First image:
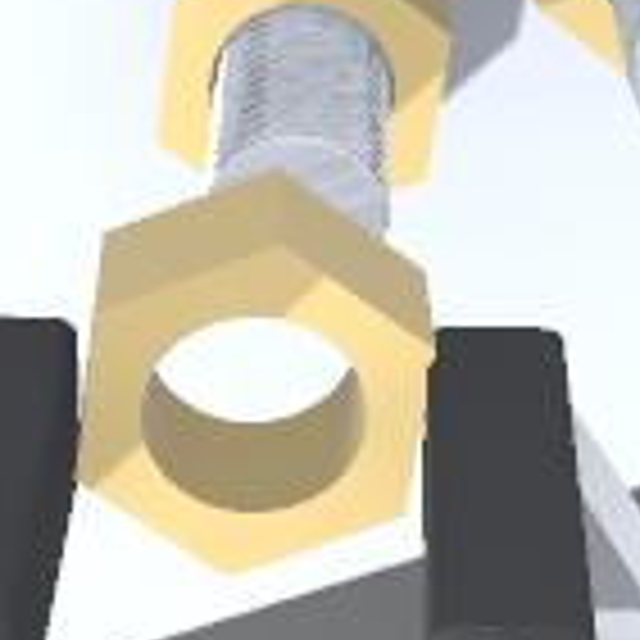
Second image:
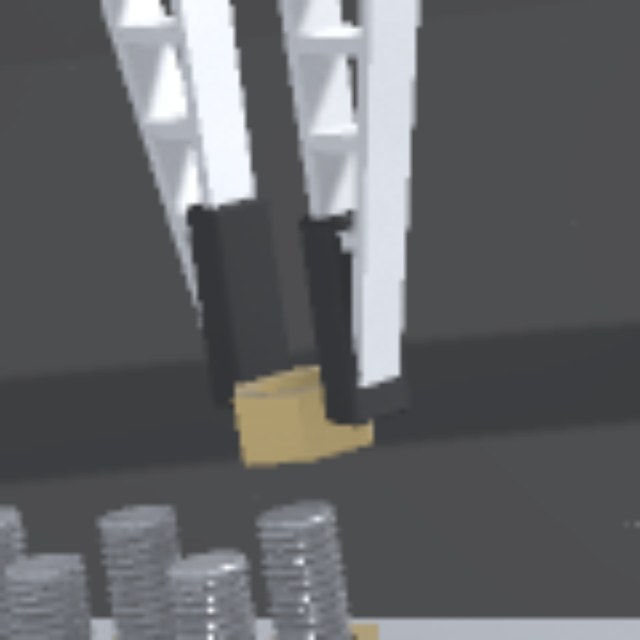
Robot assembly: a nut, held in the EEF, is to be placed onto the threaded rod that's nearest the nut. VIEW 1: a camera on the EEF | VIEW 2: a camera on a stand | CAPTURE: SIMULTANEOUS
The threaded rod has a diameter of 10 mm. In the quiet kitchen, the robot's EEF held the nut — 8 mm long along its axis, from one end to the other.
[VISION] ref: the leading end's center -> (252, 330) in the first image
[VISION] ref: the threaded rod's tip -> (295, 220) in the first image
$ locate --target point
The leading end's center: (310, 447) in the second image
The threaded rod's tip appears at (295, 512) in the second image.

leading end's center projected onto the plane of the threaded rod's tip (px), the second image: (319, 509)
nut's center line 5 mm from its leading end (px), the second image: (303, 408)
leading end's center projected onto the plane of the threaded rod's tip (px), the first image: (257, 257)
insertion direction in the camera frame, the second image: [0.12, 0.98, 0.14]

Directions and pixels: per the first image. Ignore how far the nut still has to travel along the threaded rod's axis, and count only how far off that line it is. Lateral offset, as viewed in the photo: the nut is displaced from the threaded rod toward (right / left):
Left
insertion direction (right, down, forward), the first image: [0.01, -0.47, 0.88]
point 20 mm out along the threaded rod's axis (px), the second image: (272, 355)

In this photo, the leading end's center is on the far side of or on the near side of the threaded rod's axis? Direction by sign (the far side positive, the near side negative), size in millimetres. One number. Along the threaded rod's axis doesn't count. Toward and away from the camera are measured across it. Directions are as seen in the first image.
2.4

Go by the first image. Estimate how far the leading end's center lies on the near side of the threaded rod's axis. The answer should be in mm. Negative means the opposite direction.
-2.4
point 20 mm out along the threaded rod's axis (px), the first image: (285, 416)
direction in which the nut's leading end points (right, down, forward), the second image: [0.16, 0.98, 0.11]
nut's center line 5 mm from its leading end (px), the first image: (253, 380)
